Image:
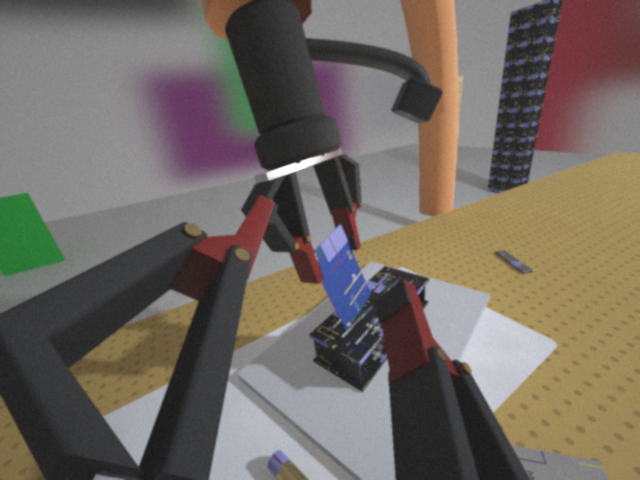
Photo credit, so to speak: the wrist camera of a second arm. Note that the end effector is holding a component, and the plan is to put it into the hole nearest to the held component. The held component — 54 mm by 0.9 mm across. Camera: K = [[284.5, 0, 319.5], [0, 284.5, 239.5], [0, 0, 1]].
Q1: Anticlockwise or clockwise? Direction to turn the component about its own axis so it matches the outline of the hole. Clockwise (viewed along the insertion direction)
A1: clockwise
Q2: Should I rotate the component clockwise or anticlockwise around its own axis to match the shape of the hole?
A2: clockwise
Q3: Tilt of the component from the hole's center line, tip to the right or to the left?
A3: right
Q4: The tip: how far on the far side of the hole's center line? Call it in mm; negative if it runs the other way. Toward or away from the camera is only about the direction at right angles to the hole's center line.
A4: -2.7
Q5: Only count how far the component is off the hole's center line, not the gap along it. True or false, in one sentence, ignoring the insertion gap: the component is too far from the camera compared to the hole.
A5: False, it is not too far from the camera.
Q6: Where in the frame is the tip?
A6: [359, 311]
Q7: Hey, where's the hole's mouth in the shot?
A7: [359, 320]
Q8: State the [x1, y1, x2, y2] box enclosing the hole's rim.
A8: [342, 305, 373, 337]
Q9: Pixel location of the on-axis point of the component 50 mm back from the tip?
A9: [340, 271]
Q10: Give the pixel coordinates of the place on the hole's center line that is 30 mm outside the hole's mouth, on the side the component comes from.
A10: [357, 296]
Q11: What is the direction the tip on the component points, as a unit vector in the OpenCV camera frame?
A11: [0.41, 0.84, 0.35]
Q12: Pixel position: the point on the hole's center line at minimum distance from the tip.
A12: [358, 309]
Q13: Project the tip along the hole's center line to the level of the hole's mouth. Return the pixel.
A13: [360, 322]
